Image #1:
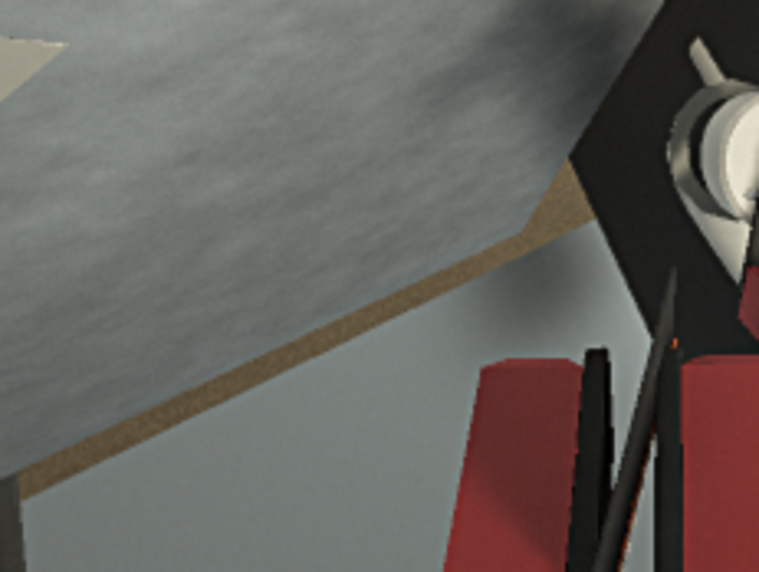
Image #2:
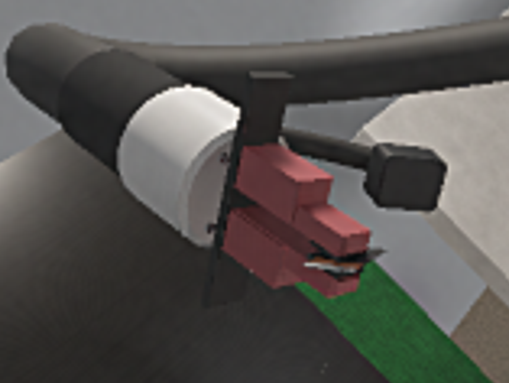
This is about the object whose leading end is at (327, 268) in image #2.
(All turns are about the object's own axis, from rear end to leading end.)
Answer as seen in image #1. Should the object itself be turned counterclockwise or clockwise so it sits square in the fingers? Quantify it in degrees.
16.1° counterclockwise
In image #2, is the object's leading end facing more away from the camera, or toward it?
toward
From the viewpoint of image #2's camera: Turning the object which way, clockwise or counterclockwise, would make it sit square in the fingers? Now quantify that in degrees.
16.1° clockwise
